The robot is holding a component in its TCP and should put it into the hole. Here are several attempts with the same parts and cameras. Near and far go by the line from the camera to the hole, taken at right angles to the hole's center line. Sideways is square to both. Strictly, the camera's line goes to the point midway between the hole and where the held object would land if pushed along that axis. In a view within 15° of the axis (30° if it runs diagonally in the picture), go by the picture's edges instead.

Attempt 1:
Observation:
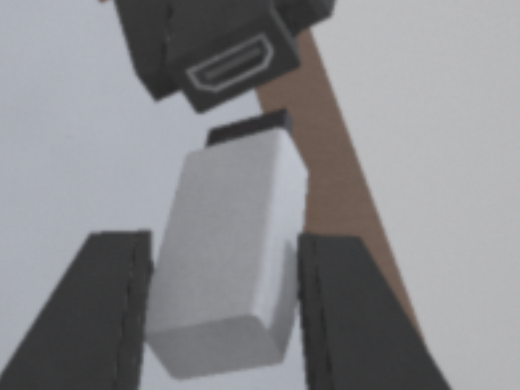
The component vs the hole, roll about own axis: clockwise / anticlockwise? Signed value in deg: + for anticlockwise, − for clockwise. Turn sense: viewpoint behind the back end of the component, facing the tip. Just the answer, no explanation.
-5.3
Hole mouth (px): [232, 65]
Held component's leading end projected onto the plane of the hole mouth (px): [250, 77]
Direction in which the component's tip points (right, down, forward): [0.15, -0.54, 0.83]

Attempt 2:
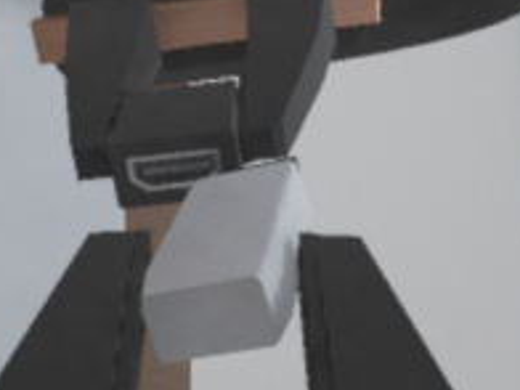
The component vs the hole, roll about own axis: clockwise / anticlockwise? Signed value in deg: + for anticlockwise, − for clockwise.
9.4
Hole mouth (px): [175, 170]
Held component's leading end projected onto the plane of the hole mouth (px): [260, 172]
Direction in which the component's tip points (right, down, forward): [0.19, -0.25, 0.95]

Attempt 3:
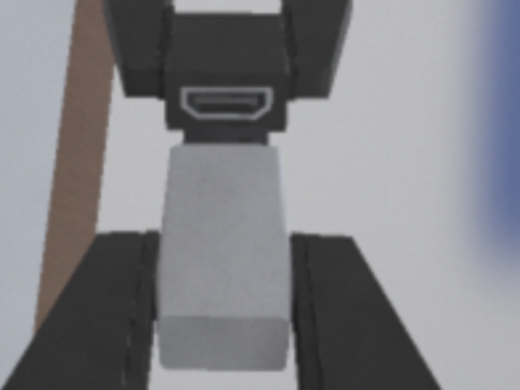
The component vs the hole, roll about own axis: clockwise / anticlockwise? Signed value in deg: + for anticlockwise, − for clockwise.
0.0
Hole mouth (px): [226, 103]
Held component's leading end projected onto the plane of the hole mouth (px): [226, 103]
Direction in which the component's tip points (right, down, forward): [0.02, -0.48, 0.88]

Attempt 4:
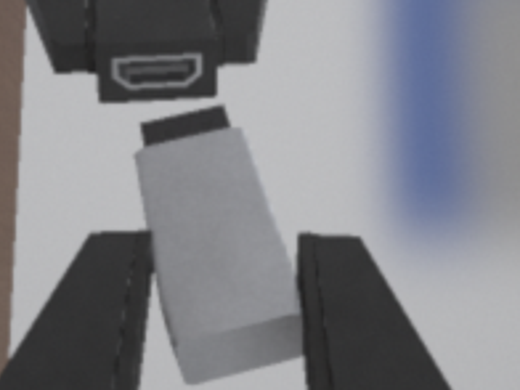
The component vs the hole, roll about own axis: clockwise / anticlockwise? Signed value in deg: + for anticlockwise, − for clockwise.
8.4
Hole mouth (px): [157, 71]
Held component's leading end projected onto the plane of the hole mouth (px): [176, 72]
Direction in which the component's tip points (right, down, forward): [-0.20, -0.57, 0.80]

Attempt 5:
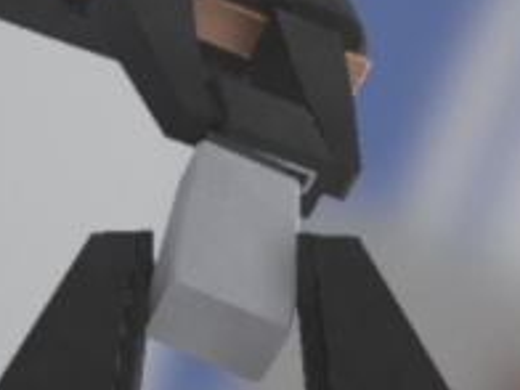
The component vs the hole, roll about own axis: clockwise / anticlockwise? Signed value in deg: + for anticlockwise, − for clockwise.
1.2
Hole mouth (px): [270, 173]
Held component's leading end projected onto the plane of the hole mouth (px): [235, 136]
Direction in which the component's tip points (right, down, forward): [0.10, -0.36, 0.93]

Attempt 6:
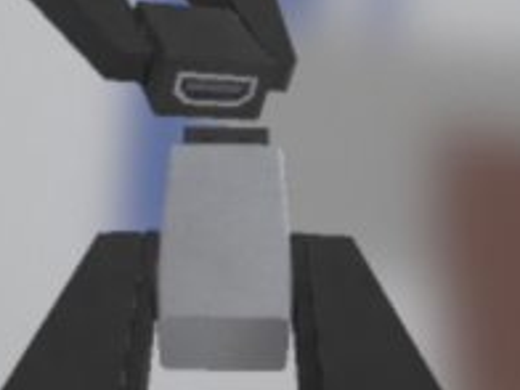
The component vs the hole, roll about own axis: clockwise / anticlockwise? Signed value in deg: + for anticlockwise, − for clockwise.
14.9
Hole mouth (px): [214, 90]
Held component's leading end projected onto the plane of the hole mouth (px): [195, 84]
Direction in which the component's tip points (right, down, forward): [0.02, -0.48, 0.88]

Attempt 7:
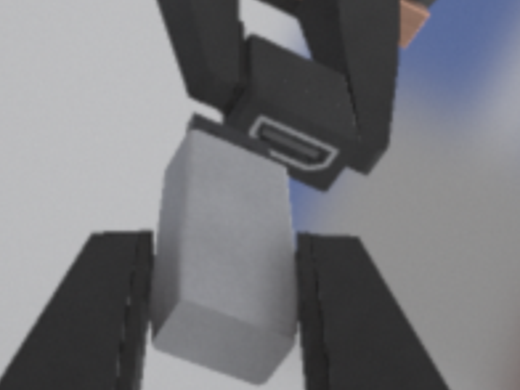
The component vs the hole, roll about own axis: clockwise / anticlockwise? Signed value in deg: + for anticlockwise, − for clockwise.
0.7
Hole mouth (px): [290, 146]
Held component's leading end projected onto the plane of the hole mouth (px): [226, 114]
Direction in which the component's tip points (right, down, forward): [0.02, -0.48, 0.88]
